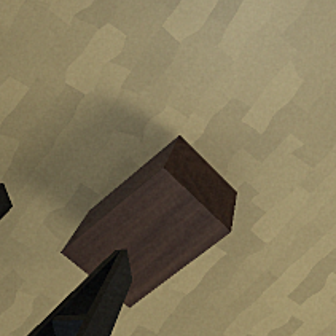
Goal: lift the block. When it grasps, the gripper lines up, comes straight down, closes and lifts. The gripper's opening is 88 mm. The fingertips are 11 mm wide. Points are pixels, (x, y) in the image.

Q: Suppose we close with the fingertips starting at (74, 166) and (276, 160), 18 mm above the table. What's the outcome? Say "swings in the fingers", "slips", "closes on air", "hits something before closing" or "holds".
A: slips
